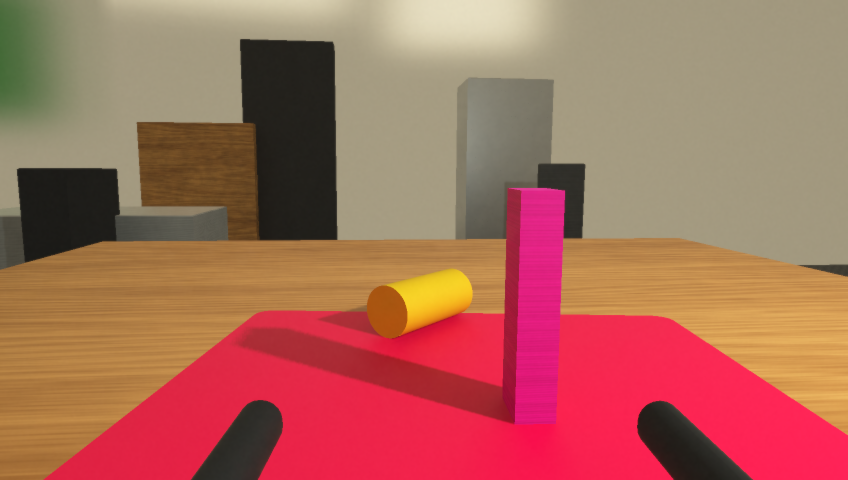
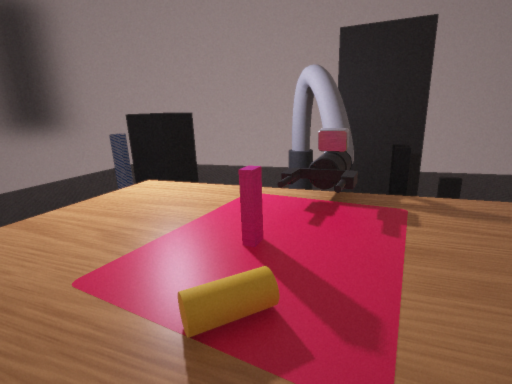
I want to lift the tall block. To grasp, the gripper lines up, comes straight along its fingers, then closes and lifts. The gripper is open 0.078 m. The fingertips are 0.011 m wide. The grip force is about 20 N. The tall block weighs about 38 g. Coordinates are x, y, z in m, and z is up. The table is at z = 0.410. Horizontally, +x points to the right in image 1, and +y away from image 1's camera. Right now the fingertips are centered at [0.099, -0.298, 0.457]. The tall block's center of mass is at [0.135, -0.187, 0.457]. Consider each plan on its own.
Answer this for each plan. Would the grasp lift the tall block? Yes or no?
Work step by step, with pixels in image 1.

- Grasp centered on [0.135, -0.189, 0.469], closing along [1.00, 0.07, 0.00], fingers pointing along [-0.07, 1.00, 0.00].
Open fingertips: [438, 276] and [625, 275]
Their height above the table: 0.059 m
Way in: clear.
The fingers overlap it by 0.011 m from their tips.
Width at the pads: 0.016 m
Once gripped, the pads press on it head-on.
Weight: about 38 g
Center of mass: [531, 302]
The pads can hold that.
Answer: Yes

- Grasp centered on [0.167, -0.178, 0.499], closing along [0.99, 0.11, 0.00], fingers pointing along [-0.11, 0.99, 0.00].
Open fingertips: [514, 200] and [690, 200]
Their height above the table: 0.089 m
Way in: a finger hits the tall block at [527, 201].
Answer: No

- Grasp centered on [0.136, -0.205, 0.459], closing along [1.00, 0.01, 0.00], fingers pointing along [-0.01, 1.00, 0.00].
Open fingertips: [439, 307] and [642, 308]
Their height above the table: 0.049 m
Way in: clear.
Between the pads: nothing. They close 0.005 m short of it.
Answer: No

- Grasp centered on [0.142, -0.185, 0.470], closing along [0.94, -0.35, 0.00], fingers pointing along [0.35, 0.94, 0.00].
Open fingertips: [457, 265] and [646, 278]
Their height above the table: 0.060 m
Way in: clear.
The fingers overlap it by 0.020 m from their tips.
Width at the pads: 0.021 m
Once gripped, the pads press on it about 10° from head-on.
Weight: about 38 g
Center of mass: [531, 302]
The pads can hold that.
Answer: Yes

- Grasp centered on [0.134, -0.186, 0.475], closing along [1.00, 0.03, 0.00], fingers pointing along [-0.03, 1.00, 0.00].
Open fingertips: [435, 259] and [622, 259]
Their height above the table: 0.065 m
Way in: clear.
The fingers overlap it by 0.014 m from their tips.
Width at the pads: 0.016 m
Once gripped, the pads press on it head-on.
Weight: about 38 g
Center of mass: [531, 302]
The pads can hold that.
Answer: Yes

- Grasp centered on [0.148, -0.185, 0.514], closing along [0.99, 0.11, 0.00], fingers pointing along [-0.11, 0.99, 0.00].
Open fingertips: [472, 166] and [657, 167]
Their height above the table: 0.104 m
Way in: clear.
Between the pads: nothing. They close 0.004 m to the side of it.
Answer: No
